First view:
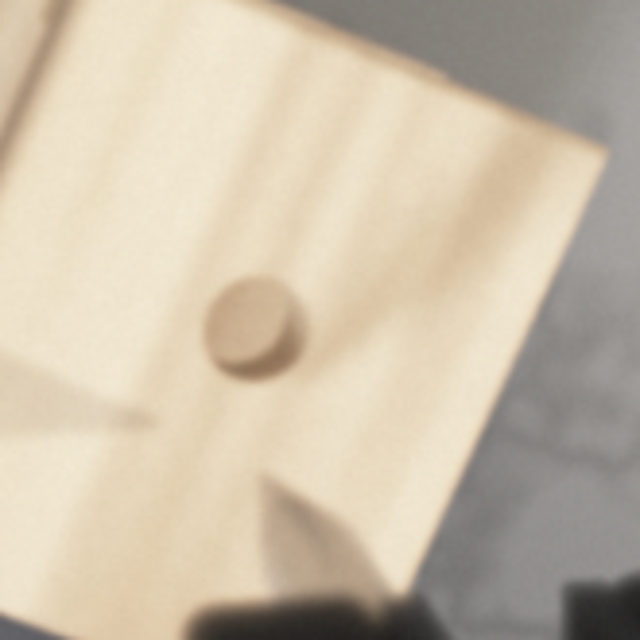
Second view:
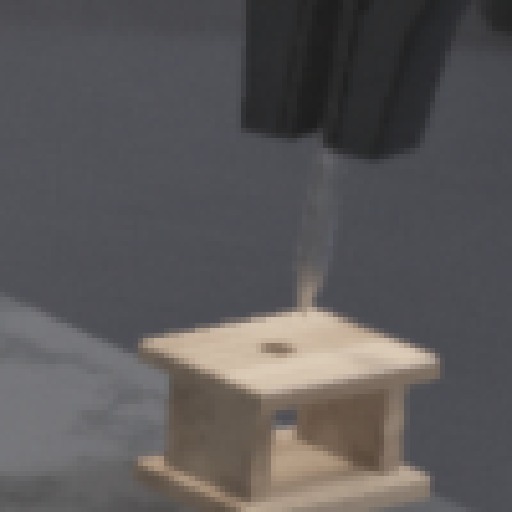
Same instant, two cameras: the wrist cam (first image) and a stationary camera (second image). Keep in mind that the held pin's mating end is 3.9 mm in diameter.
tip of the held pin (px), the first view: [264, 477]
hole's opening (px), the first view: [256, 329]
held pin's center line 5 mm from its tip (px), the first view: [304, 546]
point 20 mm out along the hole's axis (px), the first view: [490, 544]
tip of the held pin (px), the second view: [302, 315]
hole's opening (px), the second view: [277, 349]
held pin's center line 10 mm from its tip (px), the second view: [317, 234]
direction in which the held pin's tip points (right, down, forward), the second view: [-0.16, 0.92, 0.36]
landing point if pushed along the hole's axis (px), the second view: [301, 340]
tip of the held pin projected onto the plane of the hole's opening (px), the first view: [236, 447]
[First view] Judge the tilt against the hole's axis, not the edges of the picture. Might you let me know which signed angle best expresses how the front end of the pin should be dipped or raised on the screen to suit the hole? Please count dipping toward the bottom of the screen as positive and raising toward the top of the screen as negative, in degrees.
+7°
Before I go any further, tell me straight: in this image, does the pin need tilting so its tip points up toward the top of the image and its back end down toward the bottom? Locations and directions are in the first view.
No
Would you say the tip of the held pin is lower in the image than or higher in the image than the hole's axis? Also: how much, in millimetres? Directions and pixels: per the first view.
5.0 mm lower
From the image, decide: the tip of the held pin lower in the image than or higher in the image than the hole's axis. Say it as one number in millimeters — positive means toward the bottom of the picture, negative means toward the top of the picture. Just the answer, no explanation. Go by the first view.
5.0
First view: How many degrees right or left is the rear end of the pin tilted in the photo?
4° left.
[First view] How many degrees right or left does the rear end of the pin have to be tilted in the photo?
4° right.
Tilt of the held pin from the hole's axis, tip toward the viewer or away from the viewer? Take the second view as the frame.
toward
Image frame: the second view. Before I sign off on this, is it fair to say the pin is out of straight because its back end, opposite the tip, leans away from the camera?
Yes
